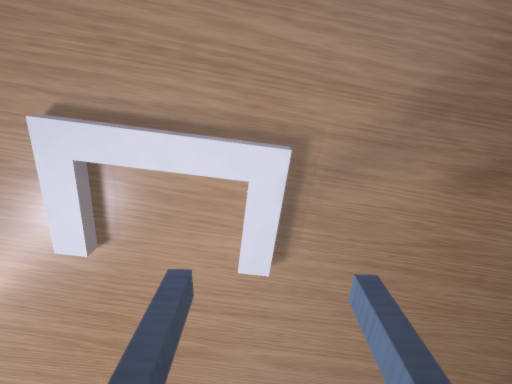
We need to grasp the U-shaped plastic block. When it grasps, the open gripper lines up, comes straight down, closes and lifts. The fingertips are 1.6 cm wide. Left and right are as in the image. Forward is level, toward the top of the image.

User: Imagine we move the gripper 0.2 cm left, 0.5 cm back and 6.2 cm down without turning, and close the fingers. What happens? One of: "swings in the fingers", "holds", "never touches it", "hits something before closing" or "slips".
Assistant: holds
